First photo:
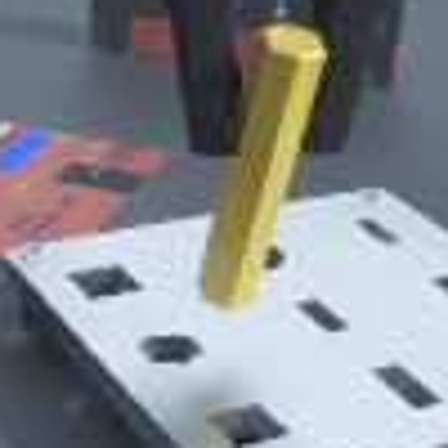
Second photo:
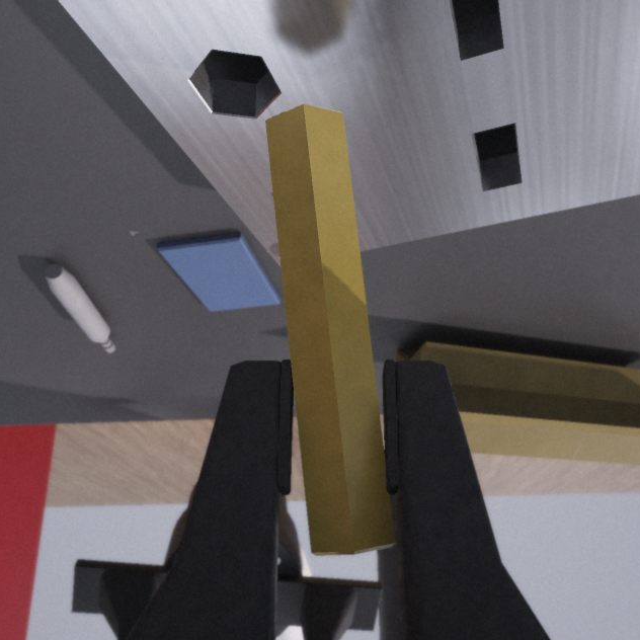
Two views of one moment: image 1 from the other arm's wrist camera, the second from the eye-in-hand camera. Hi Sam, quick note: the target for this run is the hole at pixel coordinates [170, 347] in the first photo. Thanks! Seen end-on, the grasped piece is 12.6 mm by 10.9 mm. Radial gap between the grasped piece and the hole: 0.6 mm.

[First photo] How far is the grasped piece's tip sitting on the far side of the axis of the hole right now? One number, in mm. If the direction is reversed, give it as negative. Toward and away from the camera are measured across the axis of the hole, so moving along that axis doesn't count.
+5
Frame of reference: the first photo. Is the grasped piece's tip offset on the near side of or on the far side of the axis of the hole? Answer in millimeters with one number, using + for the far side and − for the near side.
+5
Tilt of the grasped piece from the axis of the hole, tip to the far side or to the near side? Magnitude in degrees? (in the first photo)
Far side, 11.7°
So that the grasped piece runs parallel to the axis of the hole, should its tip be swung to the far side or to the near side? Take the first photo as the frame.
Near side
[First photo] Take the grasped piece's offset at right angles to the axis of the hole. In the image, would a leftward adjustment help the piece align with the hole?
Yes
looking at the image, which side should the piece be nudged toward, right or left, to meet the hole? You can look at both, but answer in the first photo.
left
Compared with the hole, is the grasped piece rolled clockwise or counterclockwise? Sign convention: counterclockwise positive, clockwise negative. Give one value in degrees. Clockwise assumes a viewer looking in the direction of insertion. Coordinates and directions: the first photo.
-19.1
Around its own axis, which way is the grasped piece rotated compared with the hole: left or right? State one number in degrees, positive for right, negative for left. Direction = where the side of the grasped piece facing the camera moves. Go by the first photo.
-19.1
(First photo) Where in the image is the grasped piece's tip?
(224, 293)
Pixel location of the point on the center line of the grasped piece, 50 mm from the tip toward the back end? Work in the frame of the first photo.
(280, 85)
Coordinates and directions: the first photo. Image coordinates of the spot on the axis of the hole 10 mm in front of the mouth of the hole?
(173, 304)
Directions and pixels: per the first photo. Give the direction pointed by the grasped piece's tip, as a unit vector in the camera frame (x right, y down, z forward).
[-0.21, 0.70, 0.68]
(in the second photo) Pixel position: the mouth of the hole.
(235, 86)
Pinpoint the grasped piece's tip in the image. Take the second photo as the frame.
(304, 125)
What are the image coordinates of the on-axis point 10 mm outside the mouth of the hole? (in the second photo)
(232, 138)
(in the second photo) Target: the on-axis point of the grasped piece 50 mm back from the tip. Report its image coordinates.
(344, 473)
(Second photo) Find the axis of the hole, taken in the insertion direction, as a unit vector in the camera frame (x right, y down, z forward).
[-0.02, -0.94, 0.34]
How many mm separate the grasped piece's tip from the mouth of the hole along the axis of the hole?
11 mm
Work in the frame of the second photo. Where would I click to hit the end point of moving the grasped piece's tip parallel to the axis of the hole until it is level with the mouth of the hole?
(304, 69)
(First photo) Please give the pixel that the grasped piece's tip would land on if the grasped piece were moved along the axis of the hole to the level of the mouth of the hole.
(220, 339)
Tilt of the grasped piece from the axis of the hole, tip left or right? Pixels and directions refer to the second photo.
Left
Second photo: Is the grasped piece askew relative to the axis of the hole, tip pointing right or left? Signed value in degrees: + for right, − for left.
-6.9
